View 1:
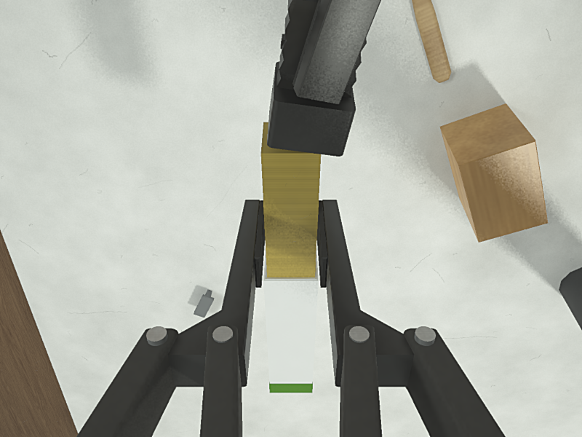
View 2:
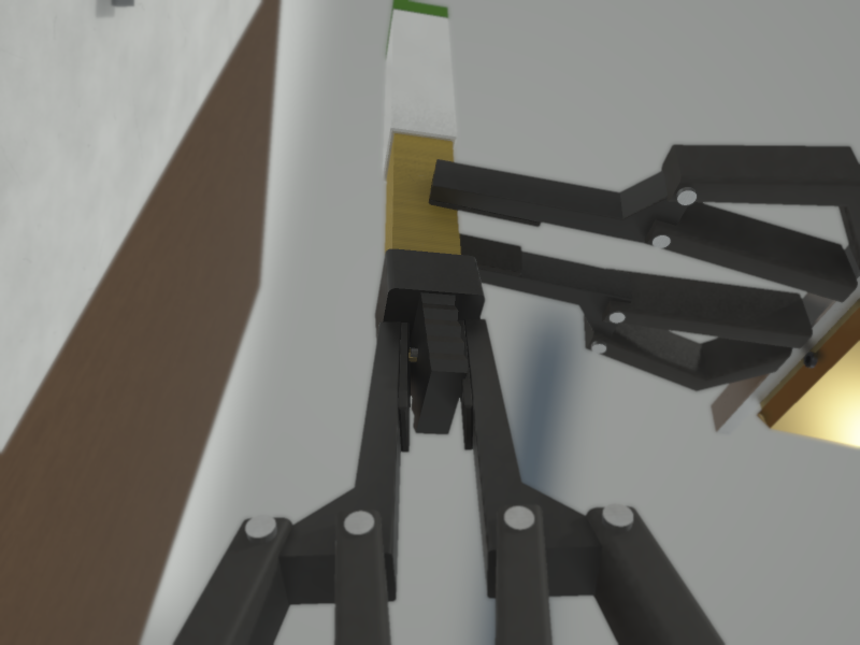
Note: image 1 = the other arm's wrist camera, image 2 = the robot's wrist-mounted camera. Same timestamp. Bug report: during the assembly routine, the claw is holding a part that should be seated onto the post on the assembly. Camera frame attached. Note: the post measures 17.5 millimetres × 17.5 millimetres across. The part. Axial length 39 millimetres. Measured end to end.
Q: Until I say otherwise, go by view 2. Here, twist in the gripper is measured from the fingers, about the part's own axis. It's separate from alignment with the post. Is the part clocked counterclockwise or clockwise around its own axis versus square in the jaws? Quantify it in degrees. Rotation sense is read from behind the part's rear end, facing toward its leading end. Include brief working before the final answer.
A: Across its leading end, its midline runs from (379, 284) to (467, 291)
Square in the fingers, that would run from (379, 291) to (468, 284)
So it's rolled about 12° clockwise
Final answer: clockwise, 12 degrees
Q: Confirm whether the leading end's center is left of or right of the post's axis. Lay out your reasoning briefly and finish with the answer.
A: Leading end at (424, 287), post at (421, 292)
Gap along the axis ≈ 2.2 mm
Pushed straight on, it lands at (423, 281)
Its miss has a component of 2.9 px right
Scale that way ≈ 3.96 px/mm
Offset = 2.9 / 3.96 = 0.7 mm
Final answer: right
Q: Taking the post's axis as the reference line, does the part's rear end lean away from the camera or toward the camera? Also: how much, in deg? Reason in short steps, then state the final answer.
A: Leading end at (424, 287)
30 mm back along its center line: (436, 374)
If it were straight, that would be at (426, 387)
The difference has a component of 11.1 px toward the camera
At about 2.67 px/mm, that's 11.1 / 2.67 = 4.2 mm
Its rear end leans asin(4.2 / 30) = 8° that way, so its leading end points away from the camera
Final answer: toward, 8 degrees
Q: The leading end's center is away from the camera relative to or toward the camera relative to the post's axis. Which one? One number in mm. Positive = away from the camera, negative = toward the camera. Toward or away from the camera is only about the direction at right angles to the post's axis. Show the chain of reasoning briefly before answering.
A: View 2: leading end at (424, 287), post at (421, 292)
View 1: leading end at (304, 130), post at (291, 137)
Let g be the gap along the axis, d the offset away from view 2's camera, and s the offset to the right in view 2
s ≈ 0.7 mm
In view 2 it looks -1.2 mm out along the axis: 0.73 g + 0.68 d = -1.2
In view 1 it looks 4.2 mm across the axis (right is positive): -0.98 d + 0.19 s = 4.2
Solving: g = 2.2 mm, d = -4.2 mm
Final answer: -4.2
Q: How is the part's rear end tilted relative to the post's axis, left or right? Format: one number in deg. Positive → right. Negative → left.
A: 4
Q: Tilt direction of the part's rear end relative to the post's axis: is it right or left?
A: right
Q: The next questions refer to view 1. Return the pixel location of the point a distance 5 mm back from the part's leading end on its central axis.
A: (307, 116)
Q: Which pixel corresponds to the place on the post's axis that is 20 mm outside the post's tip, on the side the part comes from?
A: (291, 74)
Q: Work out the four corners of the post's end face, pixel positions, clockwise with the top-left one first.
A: (263, 122), (318, 122), (321, 153), (260, 153)
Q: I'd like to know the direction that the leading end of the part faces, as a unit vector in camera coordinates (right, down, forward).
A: [-0.15, 0.70, 0.69]
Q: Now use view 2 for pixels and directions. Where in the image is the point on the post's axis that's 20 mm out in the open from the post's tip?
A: (422, 354)
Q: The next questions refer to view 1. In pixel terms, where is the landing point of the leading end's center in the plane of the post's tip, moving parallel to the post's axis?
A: (304, 136)
